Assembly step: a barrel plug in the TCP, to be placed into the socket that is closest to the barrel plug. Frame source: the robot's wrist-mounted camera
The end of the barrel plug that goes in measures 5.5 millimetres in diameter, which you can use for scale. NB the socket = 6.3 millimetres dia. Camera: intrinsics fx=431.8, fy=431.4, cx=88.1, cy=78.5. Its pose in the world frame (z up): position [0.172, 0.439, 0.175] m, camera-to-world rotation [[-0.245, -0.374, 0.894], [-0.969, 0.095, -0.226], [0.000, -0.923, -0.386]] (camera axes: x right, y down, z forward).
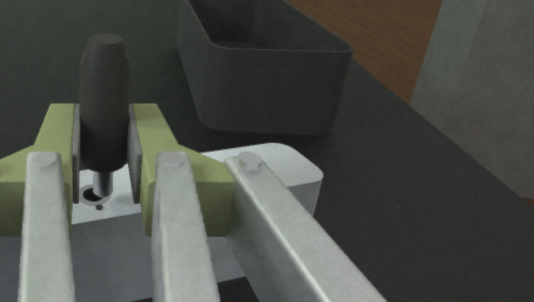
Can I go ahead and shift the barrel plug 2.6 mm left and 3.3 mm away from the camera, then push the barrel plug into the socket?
Yes. It's already straight, so go ahead.
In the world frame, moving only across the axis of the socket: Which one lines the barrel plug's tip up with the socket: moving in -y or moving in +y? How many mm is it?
1.6 mm +y
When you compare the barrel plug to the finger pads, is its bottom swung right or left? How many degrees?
0 degrees
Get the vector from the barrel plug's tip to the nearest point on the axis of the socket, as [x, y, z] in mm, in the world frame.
[3.9, 1.6, 0.0]
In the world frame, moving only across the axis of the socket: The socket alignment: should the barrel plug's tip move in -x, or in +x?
+x
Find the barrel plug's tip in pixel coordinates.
(103, 192)
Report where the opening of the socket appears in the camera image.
(93, 194)
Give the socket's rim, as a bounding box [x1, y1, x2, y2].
[82, 187, 104, 201]
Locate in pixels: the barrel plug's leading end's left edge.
(96, 192)
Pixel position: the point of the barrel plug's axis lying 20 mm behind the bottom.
(103, 129)
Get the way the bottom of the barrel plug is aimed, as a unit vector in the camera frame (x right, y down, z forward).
[0.00, 0.92, 0.39]
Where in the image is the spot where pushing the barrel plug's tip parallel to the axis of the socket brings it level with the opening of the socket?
(102, 202)
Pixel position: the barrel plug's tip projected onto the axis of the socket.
(93, 185)
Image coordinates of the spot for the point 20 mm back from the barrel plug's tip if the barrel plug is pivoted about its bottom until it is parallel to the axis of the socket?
(103, 129)
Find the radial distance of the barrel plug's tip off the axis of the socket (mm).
4.3
